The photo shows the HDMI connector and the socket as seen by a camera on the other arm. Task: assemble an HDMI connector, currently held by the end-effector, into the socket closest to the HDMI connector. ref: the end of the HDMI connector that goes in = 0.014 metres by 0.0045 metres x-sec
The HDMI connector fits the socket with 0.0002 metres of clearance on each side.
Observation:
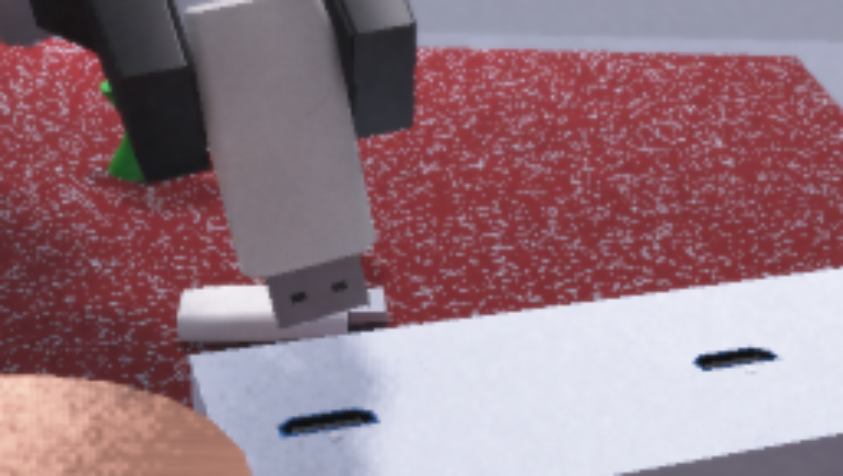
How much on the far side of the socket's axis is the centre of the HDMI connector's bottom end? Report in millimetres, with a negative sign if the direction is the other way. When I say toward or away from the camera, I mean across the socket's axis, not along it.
0.0
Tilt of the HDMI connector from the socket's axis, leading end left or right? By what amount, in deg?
right, 9 degrees
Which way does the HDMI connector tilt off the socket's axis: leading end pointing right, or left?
right
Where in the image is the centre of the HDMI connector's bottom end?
(321, 313)
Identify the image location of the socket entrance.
(326, 421)
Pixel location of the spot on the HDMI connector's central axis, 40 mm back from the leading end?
(262, 48)
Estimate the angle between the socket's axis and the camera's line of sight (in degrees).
62 degrees
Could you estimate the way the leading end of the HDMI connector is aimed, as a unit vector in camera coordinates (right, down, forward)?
[0.15, 0.91, 0.40]
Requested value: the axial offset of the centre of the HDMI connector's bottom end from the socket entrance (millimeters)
18.5 mm
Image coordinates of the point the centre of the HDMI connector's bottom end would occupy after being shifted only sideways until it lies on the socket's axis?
(322, 313)
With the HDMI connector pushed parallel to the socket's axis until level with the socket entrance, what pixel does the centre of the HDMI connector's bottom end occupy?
(326, 421)
